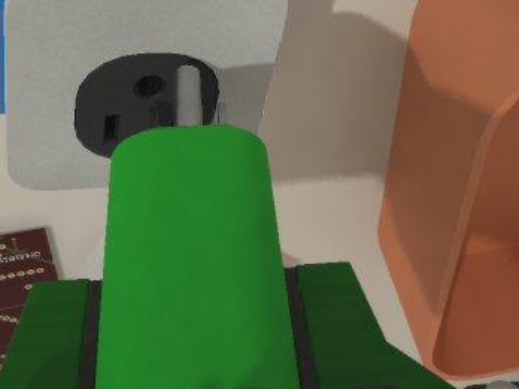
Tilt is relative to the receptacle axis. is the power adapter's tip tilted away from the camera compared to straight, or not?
yes

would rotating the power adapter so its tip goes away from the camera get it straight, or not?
no

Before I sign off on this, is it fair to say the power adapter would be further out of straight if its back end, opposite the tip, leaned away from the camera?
No

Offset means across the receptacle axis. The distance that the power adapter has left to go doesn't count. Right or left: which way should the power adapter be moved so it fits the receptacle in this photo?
left

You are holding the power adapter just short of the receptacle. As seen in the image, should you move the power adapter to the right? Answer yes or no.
No

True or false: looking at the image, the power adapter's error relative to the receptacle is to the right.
True

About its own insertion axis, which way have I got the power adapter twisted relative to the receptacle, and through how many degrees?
Counterclockwise, through 8.1 degrees.

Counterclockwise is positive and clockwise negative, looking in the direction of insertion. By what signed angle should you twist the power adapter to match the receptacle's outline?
-8.1°

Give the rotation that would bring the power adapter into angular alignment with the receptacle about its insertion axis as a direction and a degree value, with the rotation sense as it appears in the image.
clockwise 8.1 deg

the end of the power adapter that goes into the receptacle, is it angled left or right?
right

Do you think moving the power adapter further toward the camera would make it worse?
Yes

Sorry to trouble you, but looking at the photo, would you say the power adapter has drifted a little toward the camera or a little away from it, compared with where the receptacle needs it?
toward
